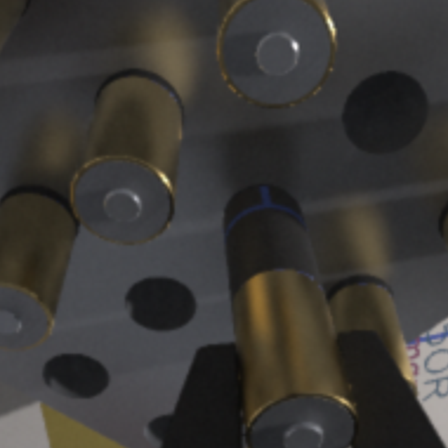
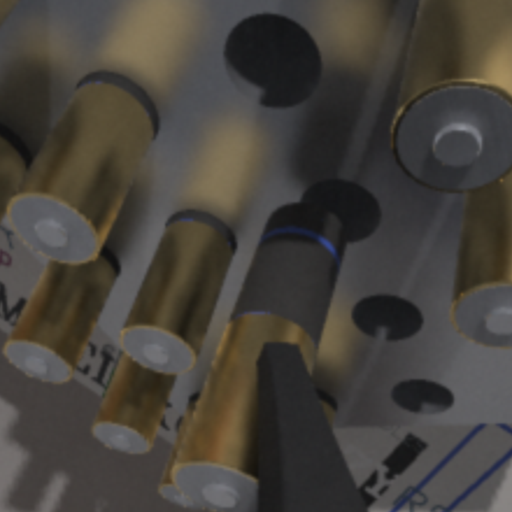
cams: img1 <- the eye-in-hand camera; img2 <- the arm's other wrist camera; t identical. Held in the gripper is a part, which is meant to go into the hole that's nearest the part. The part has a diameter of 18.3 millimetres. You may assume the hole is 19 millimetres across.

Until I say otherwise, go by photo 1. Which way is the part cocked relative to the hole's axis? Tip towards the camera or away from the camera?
Away
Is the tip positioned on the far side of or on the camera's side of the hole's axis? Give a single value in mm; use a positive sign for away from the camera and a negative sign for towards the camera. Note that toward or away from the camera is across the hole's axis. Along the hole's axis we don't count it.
-6
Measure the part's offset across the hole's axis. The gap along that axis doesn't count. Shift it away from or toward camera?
Away
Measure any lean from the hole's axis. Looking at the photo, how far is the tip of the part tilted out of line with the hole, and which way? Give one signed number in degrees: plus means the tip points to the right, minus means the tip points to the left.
-3°
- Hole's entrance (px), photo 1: [262, 219]
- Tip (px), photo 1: [262, 221]
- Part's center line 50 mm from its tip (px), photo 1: [290, 370]
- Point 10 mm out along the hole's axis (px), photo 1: [263, 242]
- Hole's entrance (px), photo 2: [339, 212]
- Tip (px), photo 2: [306, 235]
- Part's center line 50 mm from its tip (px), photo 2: [245, 419]
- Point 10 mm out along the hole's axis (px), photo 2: [331, 244]
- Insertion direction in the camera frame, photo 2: [0.24, -0.83, 0.50]
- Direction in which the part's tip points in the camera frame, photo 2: [0.26, -0.79, 0.55]
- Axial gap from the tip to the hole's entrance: 10 mm
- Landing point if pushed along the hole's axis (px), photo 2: [315, 203]
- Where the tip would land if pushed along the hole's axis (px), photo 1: [261, 197]
